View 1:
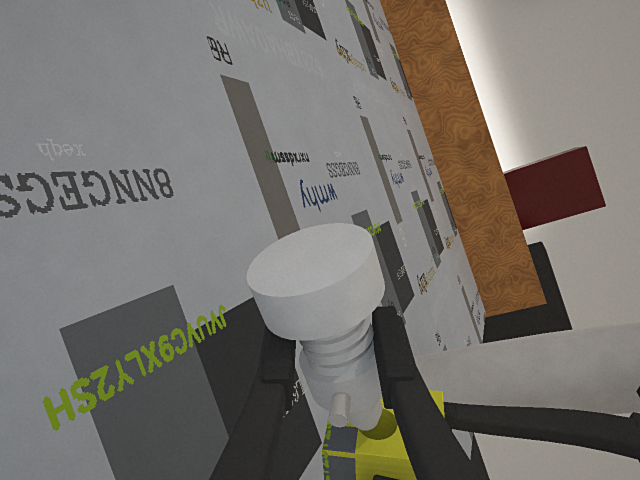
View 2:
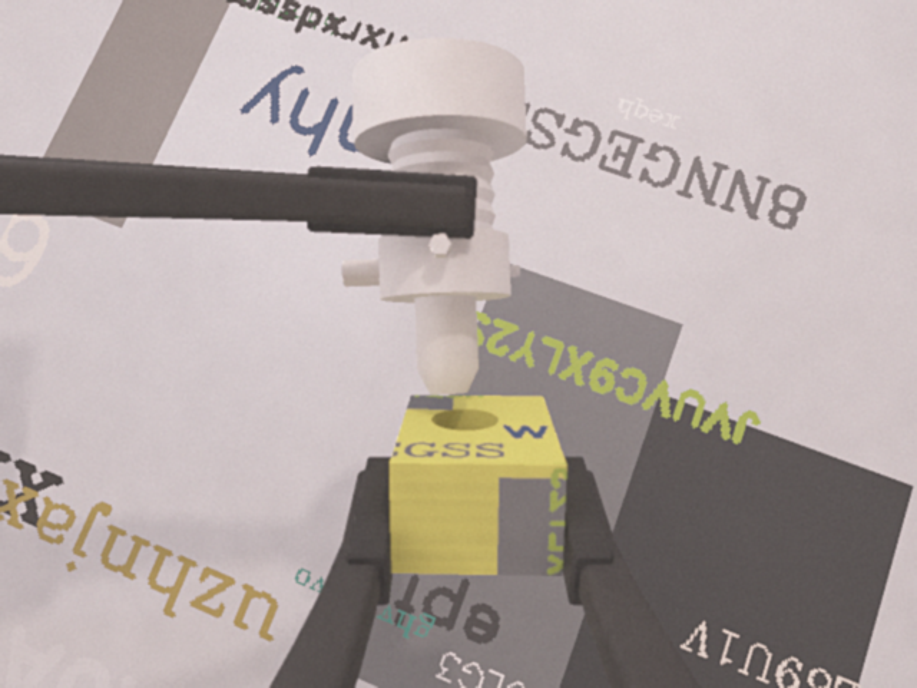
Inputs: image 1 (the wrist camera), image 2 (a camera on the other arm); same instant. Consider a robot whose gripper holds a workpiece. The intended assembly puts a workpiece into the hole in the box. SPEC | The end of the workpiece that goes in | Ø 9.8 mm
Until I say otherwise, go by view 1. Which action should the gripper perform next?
Swing the workpiece's rear end 13.2° to the right, pivoting on its tip. Shift the workpiece 0.3 cm to the right and 0.2 cm away from the viewer. Then guide it straight in.
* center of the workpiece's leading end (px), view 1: [367, 420]
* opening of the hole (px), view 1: [376, 423]
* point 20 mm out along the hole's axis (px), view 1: [376, 365]
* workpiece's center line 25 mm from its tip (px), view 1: [341, 347]
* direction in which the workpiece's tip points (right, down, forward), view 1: [0.29, 0.85, 0.44]
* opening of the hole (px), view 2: [465, 419]
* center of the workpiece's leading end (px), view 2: [448, 392]
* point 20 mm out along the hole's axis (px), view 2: [465, 293]
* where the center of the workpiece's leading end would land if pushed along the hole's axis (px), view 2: [448, 414]
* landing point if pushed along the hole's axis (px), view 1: [367, 430]
